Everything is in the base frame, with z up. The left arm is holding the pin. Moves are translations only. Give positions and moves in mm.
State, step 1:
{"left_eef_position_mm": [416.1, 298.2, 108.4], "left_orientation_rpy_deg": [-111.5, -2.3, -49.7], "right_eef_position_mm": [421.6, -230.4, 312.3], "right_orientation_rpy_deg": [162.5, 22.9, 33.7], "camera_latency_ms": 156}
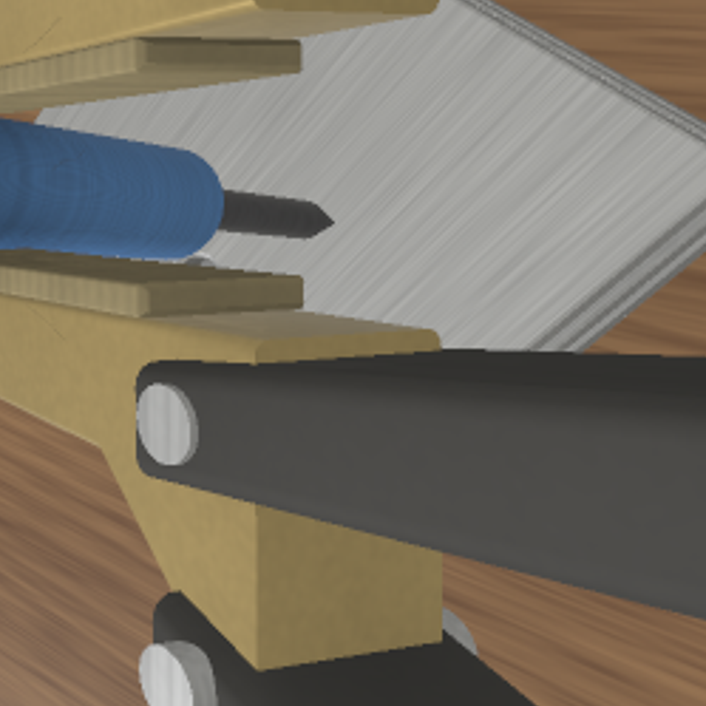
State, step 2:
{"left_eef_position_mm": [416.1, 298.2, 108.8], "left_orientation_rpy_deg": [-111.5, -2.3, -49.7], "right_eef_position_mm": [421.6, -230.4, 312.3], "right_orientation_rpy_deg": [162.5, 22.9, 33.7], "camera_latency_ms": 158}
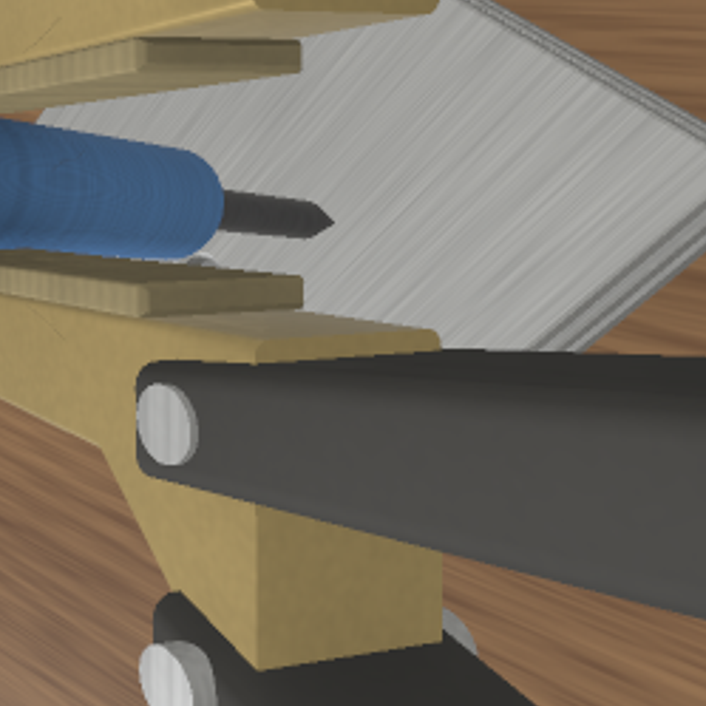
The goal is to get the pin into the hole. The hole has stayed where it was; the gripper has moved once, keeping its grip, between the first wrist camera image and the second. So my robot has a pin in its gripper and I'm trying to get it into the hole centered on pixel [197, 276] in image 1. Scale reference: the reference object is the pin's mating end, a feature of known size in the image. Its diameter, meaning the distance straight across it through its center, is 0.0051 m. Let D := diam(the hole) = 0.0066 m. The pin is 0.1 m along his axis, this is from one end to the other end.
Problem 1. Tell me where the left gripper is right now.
[416.1, 298.2, 108.8]

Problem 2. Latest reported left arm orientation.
[-111.5, -2.3, -49.7]
